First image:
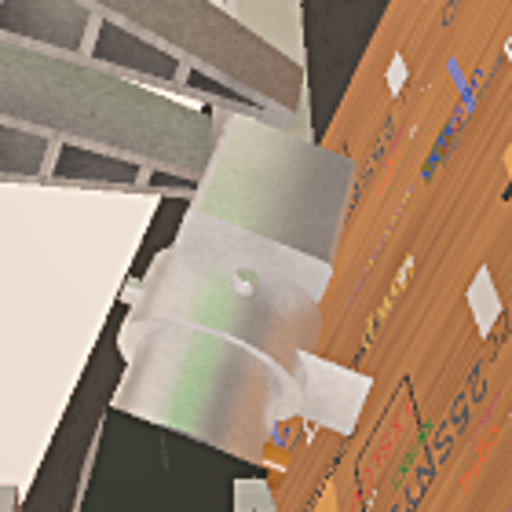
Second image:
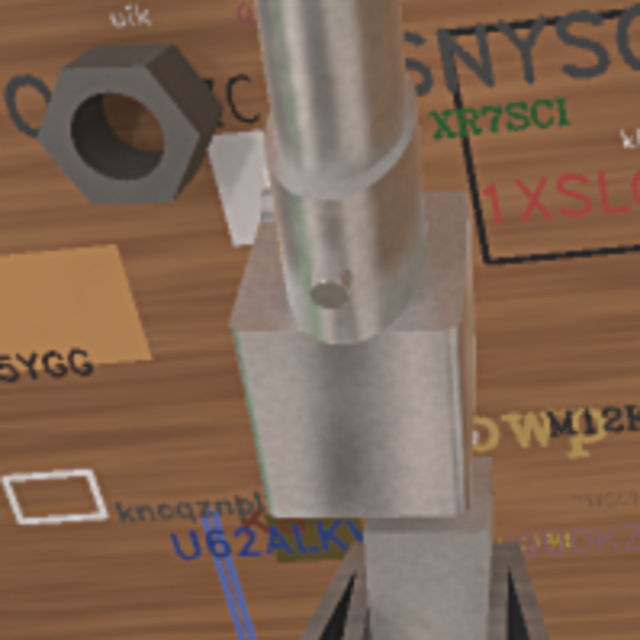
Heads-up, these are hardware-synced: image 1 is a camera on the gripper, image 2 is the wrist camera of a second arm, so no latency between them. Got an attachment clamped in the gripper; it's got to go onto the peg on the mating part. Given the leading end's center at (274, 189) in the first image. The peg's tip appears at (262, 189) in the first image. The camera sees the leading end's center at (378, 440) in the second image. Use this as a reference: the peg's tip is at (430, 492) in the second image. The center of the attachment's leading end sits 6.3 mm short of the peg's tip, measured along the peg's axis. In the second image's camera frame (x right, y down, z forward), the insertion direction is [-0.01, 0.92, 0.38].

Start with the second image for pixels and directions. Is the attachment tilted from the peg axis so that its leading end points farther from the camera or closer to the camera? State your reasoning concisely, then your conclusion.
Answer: If it were straight, the attachment would be seen about 55° from end-on
It's seen about 42° from end-on
Its back end leans 55 - 42 = 13° closer to the camera, so its leading end points farther from the camera
=> farther
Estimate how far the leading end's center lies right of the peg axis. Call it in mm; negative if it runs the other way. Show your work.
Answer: Leading end at (378, 440), peg at (430, 492)
Gap along the axis ≈ 6.3 mm
Pushed straight on, it lands at (381, 493)
Its miss has a component of 49.0 px left
Scale that way ≈ 9.97 px/mm
Offset = 49.0 / 9.97 = 4.9 mm
=> -4.9
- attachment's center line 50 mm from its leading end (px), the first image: (184, 442)
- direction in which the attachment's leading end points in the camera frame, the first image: [0.18, -0.46, 0.87]
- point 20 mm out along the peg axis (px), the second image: (423, 320)
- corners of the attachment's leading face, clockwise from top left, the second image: (298, 372), (477, 371), (469, 518), (265, 520)
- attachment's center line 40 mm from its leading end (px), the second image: (340, 100)
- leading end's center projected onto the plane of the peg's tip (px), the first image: (273, 162)
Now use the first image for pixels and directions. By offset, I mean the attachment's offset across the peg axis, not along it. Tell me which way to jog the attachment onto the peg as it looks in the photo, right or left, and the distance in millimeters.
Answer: Left, 1.7 millimeters
